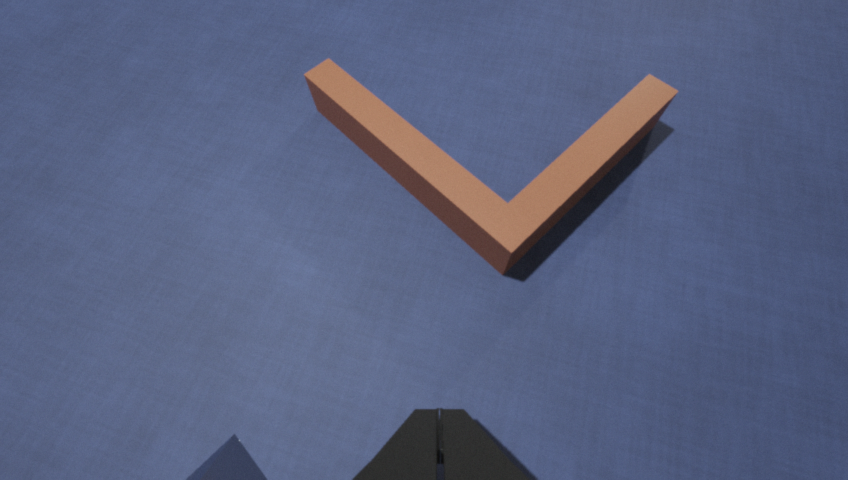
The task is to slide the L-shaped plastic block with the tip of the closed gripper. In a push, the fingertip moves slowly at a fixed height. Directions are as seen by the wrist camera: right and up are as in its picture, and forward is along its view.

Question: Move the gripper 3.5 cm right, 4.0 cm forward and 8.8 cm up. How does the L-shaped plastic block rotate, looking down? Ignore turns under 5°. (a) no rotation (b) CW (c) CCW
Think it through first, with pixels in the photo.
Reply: The push goes from (439, 413) to (514, 181).
In the photo, it goes mostly up.
The center of mass is at (485, 160).
The push's line passes right of the center of mass.
Pushing up, right of the center of mass, turns it counterclockwise.
Answer: c
